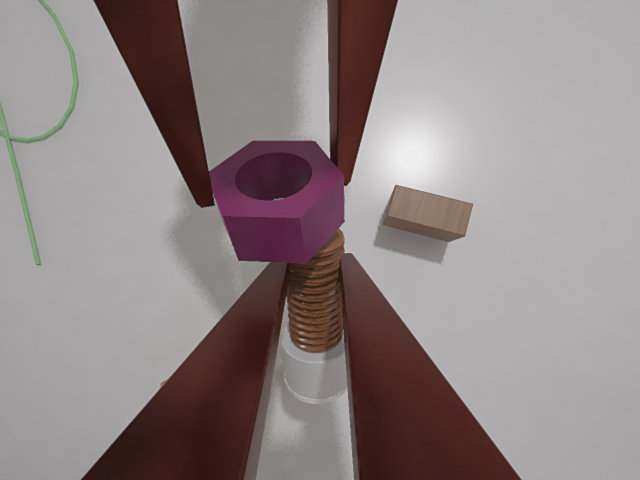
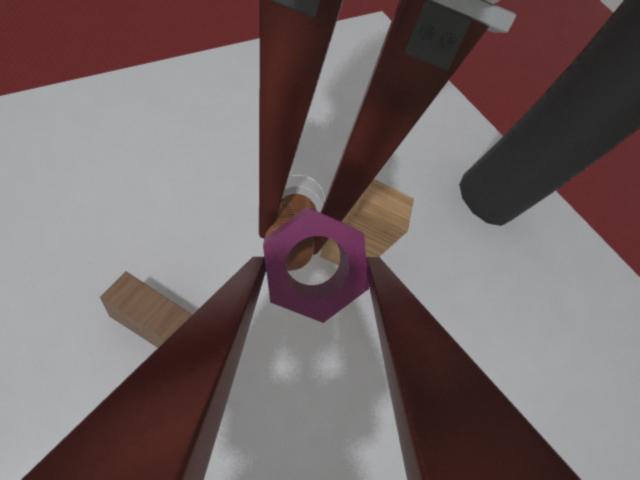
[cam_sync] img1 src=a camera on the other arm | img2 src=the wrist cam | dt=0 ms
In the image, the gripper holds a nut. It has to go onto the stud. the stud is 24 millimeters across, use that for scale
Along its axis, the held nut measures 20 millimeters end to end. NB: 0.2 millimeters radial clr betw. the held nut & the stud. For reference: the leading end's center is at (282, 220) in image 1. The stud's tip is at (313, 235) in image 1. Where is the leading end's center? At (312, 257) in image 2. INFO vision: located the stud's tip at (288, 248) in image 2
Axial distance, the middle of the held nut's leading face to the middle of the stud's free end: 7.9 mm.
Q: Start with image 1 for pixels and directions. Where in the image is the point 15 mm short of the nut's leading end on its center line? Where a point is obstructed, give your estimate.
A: (276, 187)
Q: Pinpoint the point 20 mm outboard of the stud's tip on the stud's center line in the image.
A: (311, 185)
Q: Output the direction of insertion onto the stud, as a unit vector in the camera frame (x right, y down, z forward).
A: [0.01, 0.86, 0.52]
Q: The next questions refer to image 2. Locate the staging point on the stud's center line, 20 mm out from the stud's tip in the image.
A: (283, 269)
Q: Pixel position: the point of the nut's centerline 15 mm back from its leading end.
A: (315, 264)
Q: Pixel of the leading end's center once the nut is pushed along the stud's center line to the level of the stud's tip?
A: (312, 250)
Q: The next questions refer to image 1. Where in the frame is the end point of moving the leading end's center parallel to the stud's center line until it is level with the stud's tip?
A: (283, 239)
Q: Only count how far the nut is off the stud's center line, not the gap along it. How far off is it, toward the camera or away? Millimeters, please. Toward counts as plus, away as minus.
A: +2.2 mm
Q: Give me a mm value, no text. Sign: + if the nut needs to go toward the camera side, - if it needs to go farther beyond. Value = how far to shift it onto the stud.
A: -2.2
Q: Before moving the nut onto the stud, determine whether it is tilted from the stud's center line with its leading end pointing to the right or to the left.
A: right
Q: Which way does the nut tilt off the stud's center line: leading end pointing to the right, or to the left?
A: right
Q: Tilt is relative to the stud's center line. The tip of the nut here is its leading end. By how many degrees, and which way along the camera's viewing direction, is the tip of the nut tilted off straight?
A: 16° away from the camera
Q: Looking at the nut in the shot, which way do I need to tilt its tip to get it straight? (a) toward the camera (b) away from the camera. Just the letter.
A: a
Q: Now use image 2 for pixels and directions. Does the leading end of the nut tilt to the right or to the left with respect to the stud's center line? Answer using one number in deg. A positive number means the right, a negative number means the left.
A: -5
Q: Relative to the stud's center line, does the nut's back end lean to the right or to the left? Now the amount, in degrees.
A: 5° right
